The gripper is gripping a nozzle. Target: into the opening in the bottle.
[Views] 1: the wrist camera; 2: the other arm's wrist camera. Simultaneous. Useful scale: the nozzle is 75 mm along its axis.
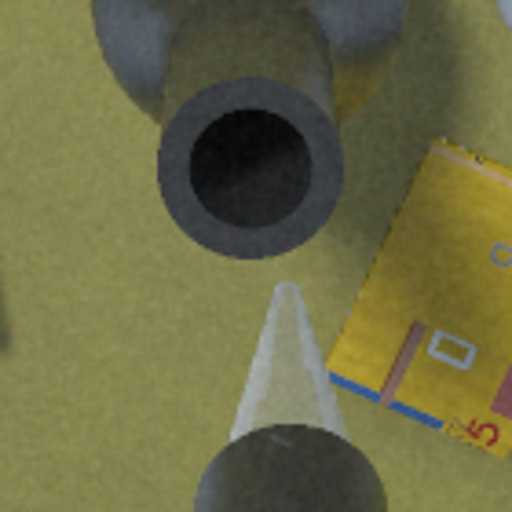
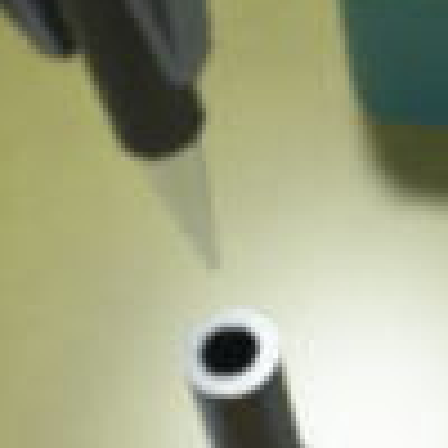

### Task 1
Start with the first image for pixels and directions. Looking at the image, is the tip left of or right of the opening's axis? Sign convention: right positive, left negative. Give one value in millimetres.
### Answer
2.6

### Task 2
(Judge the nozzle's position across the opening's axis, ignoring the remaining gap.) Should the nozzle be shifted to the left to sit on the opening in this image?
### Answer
Yes

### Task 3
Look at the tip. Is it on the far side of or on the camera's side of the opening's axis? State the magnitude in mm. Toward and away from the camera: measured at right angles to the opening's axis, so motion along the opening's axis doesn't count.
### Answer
Far side, 1.7 mm

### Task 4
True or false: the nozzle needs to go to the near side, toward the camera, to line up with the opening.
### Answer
True

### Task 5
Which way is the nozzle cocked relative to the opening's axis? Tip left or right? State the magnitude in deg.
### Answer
Right, 1°

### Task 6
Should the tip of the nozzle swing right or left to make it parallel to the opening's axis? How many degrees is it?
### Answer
Left, 1°

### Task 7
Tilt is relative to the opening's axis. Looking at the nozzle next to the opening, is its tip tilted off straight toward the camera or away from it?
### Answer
Its tip is tilted off toward the camera.

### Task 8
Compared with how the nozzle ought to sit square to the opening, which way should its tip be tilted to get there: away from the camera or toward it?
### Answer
Away from the camera

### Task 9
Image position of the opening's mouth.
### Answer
(250, 168)

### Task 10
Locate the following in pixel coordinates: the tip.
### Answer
(287, 293)

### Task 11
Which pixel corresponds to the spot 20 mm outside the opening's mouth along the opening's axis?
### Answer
(251, 241)

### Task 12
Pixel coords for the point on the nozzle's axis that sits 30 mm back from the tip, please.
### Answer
(290, 474)

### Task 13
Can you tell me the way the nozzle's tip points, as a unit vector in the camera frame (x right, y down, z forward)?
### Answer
[0.01, -0.18, 0.98]

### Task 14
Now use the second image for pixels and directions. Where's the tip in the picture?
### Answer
(213, 265)

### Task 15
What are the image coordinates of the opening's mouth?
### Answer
(229, 351)

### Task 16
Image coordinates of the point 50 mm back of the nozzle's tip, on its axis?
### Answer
(133, 53)

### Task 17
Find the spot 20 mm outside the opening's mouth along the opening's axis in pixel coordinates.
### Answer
(209, 281)

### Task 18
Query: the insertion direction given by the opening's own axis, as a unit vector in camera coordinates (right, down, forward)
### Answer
[0.05, 0.65, 0.76]

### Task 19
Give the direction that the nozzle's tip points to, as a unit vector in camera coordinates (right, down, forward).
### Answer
[0.08, 0.61, 0.79]

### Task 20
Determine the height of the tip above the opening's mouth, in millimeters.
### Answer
27.5 mm

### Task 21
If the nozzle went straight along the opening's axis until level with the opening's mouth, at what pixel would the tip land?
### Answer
(241, 363)

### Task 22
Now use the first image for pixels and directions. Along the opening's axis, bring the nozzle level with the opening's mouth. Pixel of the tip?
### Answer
(282, 187)
